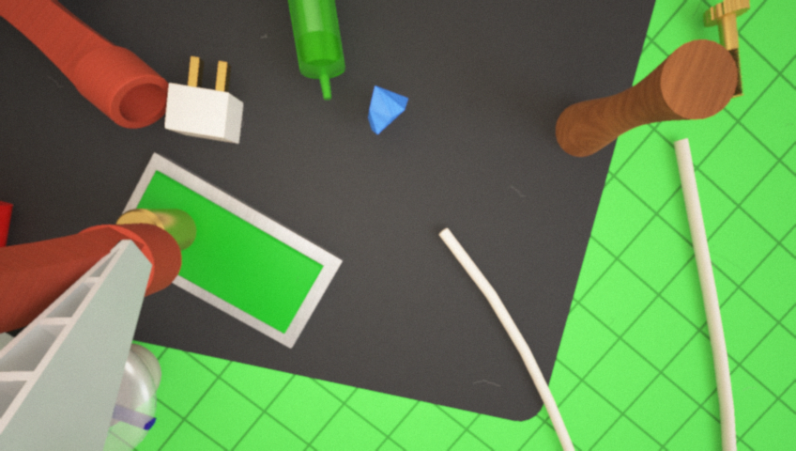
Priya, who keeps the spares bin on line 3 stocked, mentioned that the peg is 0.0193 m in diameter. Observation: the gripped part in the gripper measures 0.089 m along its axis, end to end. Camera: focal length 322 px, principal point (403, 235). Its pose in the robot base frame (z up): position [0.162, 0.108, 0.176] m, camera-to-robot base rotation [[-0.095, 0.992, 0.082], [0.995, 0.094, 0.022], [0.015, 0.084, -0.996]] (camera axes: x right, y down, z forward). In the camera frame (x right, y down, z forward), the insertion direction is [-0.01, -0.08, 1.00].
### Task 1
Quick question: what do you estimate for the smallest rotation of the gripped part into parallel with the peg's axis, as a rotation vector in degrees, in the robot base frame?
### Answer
[7, 1, 0]
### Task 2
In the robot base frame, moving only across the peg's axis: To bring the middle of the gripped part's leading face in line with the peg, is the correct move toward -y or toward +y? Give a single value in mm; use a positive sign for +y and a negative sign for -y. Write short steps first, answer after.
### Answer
Move toward the bottom of the picture ≈ -9.6 mm, along [0.97, 0.24, 0.00]
Move further from the camera ≈ 3.9 mm, along [0.24, -0.97, 0.00]
y: -9.6 × 0.24 + 3.9 × -0.97 = -6.1 mm
So: -6.1
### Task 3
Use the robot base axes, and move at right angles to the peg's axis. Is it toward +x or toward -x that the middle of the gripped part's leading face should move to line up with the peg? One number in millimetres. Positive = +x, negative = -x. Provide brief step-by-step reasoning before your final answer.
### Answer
Move toward the bottom of the picture ≈ -9.6 mm, along [0.97, 0.24, 0.00]
Move further from the camera ≈ 3.9 mm, along [0.24, -0.97, 0.00]
x: -9.6 × 0.97 + 3.9 × 0.24 = -8.4 mm
So: -8.4
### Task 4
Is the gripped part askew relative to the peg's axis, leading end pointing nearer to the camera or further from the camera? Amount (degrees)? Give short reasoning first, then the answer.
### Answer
Leading end at (143, 258)
30 mm back along its center line: (73, 274)
If it were straight, that would be at (58, 275)
The difference has a component of 13.8 px nearer to the camera
At about 3.57 px/mm, that's 13.8 / 3.57 = 3.9 mm
Its rear end leans asin(3.9 / 30) = 7° that way, so its leading end points further from the camera
So: 7 degrees further
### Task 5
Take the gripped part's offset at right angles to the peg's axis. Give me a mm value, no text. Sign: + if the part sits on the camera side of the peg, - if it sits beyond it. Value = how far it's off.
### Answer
3.9
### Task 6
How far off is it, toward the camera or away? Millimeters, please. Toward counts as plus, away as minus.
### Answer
+3.9 mm
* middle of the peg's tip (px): (136, 233)
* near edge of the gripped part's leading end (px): (181, 252)
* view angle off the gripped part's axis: 32 degrees
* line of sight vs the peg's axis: 39 degrees
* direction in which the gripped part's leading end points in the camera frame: [-0.14, -0.08, 0.99]
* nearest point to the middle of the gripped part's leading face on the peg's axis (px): (127, 234)
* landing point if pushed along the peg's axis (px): (152, 256)
